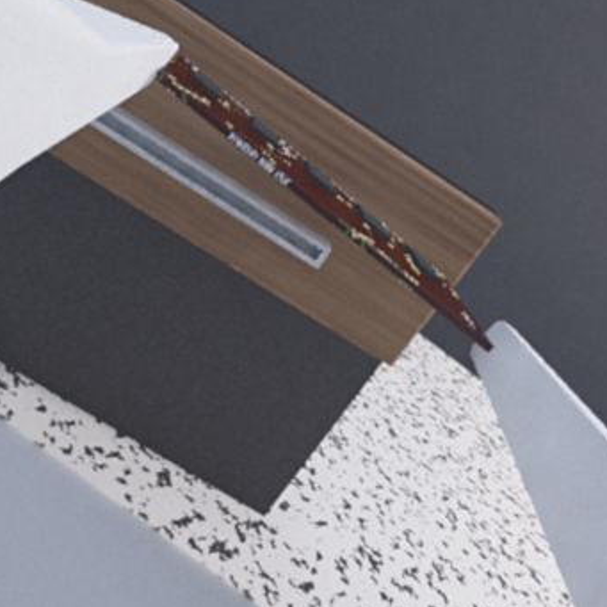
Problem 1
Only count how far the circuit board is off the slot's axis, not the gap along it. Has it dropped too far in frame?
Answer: No
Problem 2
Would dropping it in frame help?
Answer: Yes
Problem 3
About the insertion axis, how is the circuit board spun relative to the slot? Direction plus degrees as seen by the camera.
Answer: CW 6.9°
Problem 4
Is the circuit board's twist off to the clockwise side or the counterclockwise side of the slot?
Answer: clockwise
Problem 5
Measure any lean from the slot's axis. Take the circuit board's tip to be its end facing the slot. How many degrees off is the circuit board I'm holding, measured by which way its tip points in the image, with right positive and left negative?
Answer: -3.1°
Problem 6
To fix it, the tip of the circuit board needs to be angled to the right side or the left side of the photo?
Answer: It needs to be angled to the right side.
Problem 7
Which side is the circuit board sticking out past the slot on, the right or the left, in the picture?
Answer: right
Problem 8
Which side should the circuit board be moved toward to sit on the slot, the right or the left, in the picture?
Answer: left
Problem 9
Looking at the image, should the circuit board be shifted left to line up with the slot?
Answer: Yes
